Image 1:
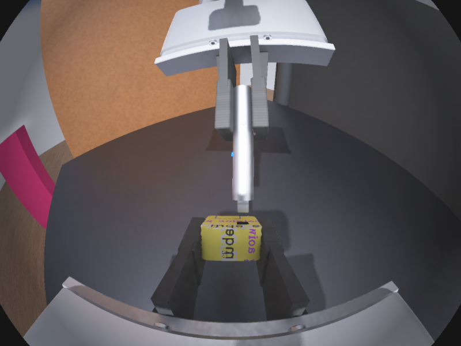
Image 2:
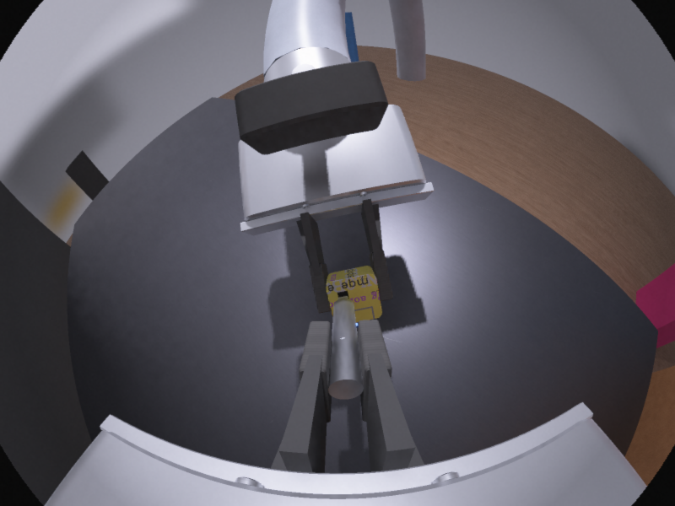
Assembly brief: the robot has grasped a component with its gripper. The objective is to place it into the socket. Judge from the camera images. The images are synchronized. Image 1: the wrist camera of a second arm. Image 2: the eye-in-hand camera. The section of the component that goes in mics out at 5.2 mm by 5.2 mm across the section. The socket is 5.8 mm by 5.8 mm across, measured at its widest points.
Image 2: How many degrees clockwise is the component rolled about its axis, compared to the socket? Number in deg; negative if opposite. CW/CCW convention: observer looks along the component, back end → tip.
0
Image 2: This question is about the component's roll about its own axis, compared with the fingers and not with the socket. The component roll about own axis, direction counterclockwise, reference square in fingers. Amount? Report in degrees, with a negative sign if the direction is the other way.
10
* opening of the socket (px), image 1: [242, 223]
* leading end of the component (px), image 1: [242, 211]
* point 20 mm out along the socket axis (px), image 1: [243, 182]
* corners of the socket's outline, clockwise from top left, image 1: [236, 221], [248, 221], [249, 224], [236, 224]
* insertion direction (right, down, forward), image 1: [-0.01, 1.00, -0.06]
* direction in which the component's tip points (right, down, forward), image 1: [-0.01, 1.00, -0.06]
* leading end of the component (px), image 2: [343, 300]
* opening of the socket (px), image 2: [343, 296]
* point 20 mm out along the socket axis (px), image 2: [343, 312]
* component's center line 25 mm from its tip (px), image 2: [344, 324]
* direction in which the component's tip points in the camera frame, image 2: [0.01, -0.22, 0.98]
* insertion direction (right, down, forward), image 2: [0.01, -0.22, 0.98]
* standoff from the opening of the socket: 5.6 mm
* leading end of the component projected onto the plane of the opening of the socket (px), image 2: [343, 296]
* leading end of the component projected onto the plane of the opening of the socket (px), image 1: [242, 222]
